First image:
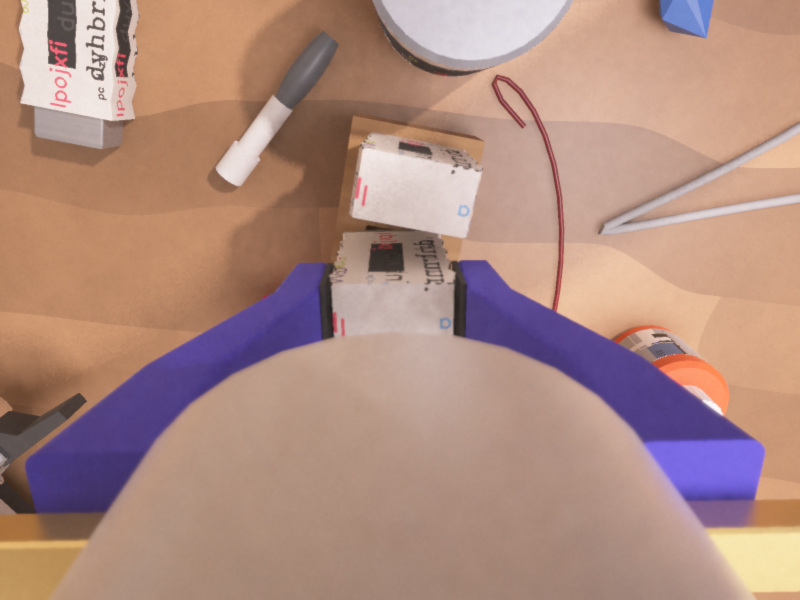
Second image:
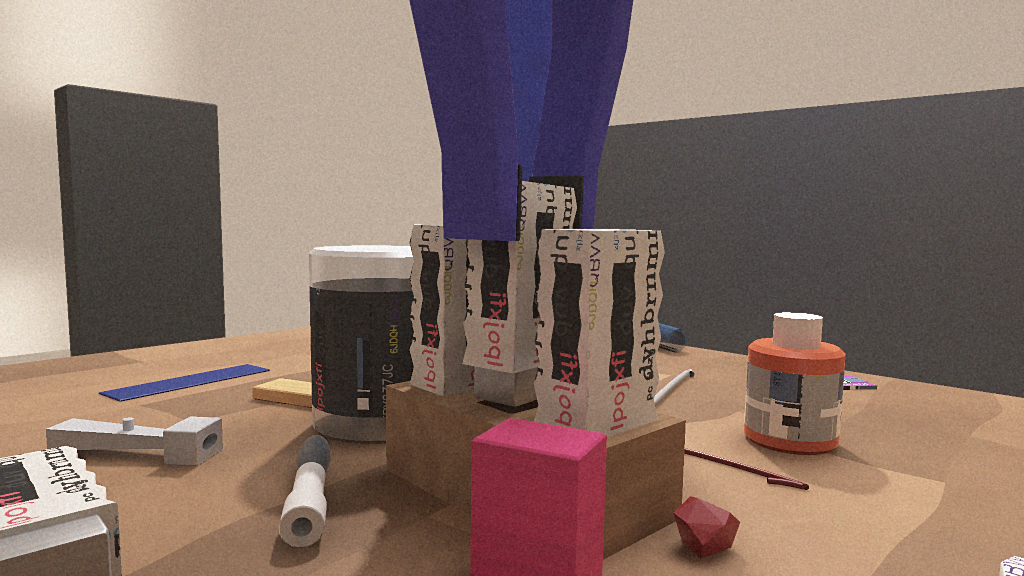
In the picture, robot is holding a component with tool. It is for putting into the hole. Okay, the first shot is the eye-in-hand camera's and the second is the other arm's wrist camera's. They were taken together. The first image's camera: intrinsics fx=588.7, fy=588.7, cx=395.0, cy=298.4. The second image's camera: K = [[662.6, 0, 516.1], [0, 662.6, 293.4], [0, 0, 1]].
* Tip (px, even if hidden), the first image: [392, 251]
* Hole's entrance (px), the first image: [396, 253]
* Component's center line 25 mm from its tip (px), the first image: [392, 270]
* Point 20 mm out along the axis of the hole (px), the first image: [396, 268]
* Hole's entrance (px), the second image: [523, 400]
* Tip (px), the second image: [517, 395]
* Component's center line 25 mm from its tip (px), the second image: [519, 318]
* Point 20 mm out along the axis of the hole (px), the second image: [524, 340]
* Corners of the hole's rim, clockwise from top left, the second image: [475, 402], [533, 388], [569, 399], [511, 414]
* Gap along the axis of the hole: 2.0 mm
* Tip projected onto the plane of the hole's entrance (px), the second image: [517, 401]
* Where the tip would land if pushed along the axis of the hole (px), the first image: [392, 250]
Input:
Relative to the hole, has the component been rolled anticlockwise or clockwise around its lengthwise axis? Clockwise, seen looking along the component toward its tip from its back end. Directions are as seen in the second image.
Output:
Anticlockwise
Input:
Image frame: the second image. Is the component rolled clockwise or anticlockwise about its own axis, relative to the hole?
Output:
Anticlockwise
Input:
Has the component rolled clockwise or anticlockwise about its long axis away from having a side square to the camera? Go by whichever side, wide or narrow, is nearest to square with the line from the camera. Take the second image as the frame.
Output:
Clockwise
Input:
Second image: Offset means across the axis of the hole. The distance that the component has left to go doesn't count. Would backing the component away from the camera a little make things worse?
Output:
No
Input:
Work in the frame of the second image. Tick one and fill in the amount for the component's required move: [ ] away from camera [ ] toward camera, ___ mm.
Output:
Away from camera, 0.7 mm
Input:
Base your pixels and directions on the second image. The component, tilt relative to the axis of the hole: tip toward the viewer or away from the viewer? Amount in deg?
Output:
1 degree toward
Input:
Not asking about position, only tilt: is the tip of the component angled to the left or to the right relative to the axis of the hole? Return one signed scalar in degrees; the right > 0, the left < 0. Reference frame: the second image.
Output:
-1
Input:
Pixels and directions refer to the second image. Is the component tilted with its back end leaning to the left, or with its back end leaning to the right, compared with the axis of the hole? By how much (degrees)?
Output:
1 degree right
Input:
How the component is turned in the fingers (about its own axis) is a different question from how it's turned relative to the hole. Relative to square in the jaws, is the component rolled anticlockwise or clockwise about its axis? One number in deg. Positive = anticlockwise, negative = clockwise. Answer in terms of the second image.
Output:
0
